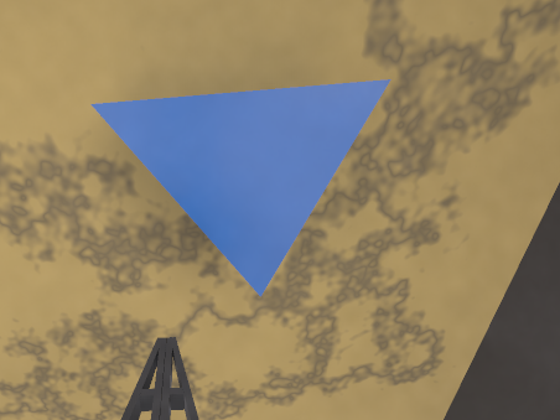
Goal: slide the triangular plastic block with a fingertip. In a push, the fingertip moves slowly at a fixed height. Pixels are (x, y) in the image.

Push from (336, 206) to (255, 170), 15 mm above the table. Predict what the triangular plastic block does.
It slides along with almost no turn.
